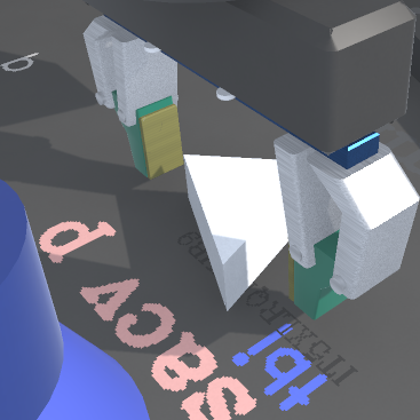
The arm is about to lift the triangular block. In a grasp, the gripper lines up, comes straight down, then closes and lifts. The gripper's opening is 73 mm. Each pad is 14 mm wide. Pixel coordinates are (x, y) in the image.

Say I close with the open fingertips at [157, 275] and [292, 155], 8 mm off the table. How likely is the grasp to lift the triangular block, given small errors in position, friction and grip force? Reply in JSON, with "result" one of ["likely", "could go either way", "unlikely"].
{"result": "could go either way"}
